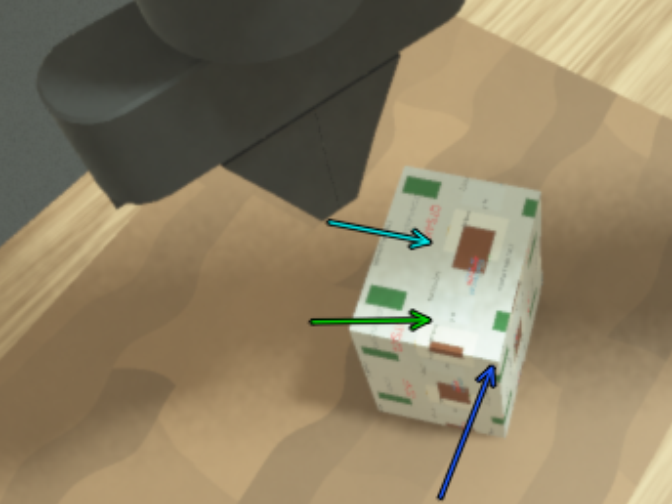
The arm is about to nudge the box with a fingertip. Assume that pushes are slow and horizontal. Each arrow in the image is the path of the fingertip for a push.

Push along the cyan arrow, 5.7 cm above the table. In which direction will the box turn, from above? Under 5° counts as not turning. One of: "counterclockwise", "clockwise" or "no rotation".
clockwise
